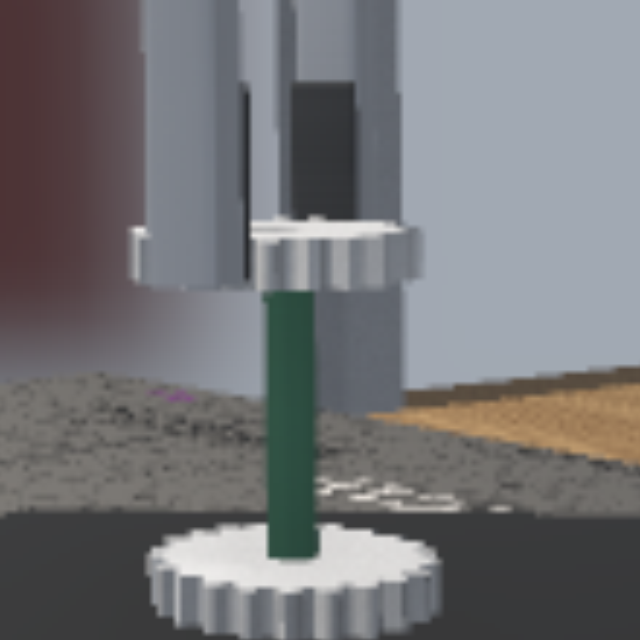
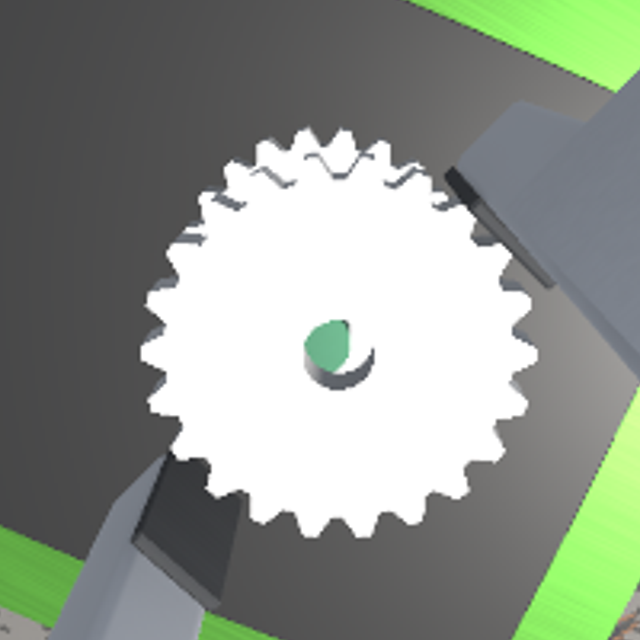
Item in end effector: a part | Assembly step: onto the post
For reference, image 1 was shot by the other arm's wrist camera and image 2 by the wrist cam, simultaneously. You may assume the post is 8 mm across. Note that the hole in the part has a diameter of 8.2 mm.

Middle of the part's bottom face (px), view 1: (275, 277)
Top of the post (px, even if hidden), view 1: (288, 276)
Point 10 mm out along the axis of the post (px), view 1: (287, 212)
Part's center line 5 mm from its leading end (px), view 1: (274, 244)
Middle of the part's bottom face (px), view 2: (338, 339)
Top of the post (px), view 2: (317, 344)
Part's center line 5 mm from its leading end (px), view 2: (338, 349)
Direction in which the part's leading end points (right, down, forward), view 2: [0.02, -0.14, 0.99]
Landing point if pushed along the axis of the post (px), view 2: (338, 339)
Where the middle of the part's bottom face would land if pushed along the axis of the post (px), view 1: (275, 278)

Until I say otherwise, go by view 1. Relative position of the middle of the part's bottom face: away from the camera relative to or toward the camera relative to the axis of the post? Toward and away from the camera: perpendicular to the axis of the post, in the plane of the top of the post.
Toward

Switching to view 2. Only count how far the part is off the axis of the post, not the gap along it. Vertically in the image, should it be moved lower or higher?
Lower

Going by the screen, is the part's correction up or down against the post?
The correction is down on the screen.
